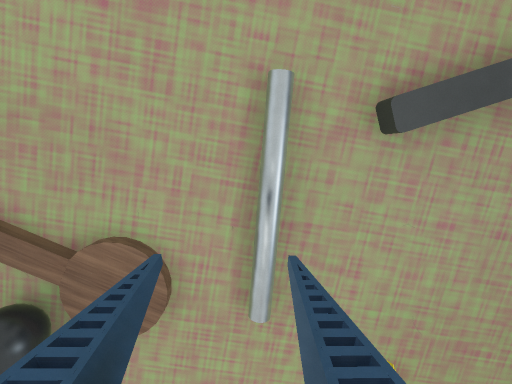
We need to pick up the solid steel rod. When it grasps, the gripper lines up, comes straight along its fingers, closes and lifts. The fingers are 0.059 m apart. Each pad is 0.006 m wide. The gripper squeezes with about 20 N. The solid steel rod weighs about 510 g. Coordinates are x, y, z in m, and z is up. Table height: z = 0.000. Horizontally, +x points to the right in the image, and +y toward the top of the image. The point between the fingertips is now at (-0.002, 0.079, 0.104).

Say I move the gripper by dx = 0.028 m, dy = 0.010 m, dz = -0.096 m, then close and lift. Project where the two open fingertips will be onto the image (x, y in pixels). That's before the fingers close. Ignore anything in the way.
(233, 198) and (303, 199)

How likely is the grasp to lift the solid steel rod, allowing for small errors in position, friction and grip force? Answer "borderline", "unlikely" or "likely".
likely

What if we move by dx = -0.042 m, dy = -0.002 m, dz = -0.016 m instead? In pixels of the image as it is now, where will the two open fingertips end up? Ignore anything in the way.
(91, 250) and (204, 251)

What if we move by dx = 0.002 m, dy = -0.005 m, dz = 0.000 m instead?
(167, 269) and (291, 270)

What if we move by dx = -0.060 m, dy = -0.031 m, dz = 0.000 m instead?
(41, 321) and (165, 321)

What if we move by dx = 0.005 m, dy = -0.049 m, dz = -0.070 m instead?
(202, 280) and (279, 280)

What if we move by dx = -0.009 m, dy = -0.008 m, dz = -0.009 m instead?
(151, 265) and (267, 266)

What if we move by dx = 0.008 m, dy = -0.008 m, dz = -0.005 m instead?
(182, 269) and (302, 270)

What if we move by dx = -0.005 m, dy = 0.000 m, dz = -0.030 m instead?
(169, 237) and (270, 238)

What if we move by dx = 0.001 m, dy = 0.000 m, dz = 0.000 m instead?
(164, 259) and (289, 260)
